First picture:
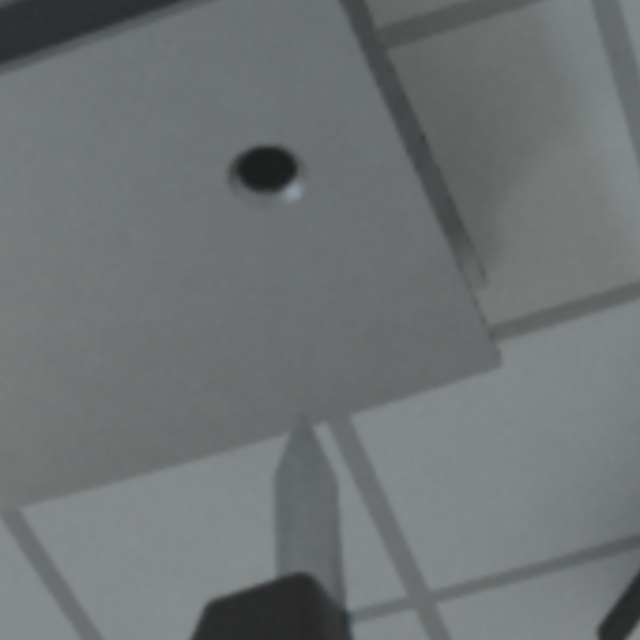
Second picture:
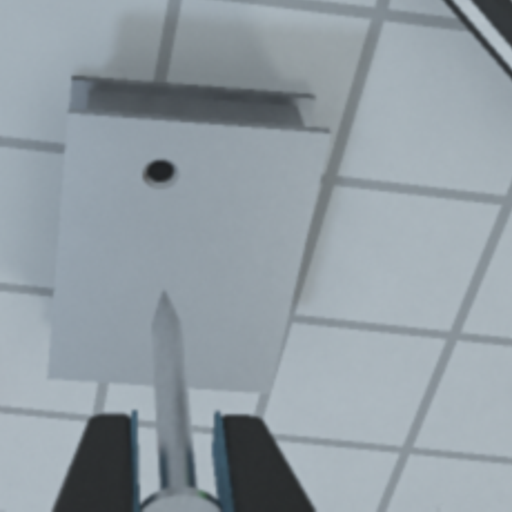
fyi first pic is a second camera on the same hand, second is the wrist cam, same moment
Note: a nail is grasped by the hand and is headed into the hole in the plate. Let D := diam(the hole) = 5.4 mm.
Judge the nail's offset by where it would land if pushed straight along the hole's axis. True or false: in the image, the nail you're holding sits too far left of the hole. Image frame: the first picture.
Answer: False
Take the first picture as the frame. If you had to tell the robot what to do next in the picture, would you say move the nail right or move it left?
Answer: I'd say move it left.
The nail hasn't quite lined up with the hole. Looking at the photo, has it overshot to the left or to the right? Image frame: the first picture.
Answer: It has overshot to the right.
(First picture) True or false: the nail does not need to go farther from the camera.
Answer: False
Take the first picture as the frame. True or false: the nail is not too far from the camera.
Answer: True
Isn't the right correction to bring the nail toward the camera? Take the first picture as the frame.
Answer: No
